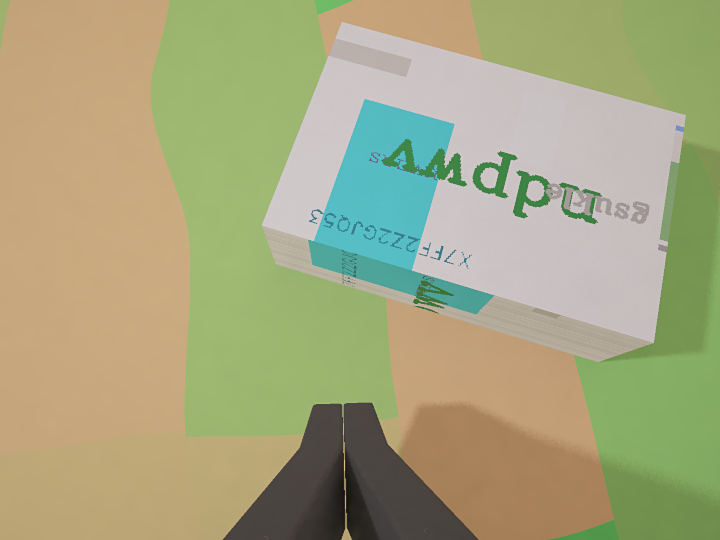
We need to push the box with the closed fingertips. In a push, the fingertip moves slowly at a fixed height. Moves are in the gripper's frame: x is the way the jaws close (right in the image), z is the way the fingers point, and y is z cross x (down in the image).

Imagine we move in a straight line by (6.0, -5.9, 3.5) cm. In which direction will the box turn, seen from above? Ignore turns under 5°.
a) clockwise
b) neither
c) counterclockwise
c

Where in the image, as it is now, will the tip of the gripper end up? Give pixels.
(545, 184)
